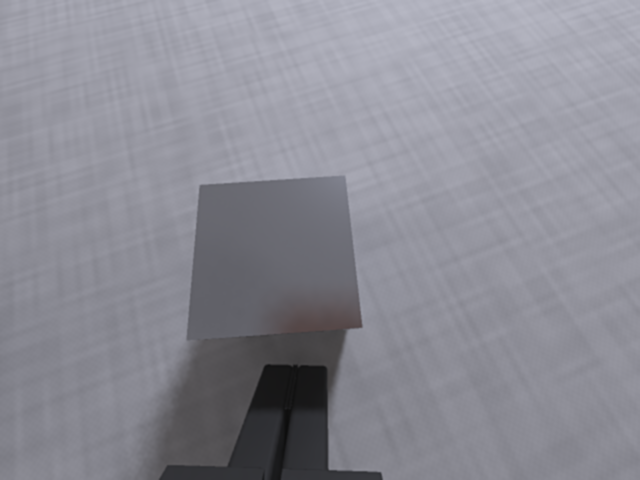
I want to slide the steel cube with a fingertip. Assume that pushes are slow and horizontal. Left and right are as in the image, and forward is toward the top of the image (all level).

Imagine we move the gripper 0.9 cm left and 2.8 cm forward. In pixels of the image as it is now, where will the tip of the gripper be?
(276, 314)

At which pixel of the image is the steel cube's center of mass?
(284, 267)

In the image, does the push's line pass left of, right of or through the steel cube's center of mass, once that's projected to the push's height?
Left of it

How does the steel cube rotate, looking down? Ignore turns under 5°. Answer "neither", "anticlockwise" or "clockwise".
clockwise
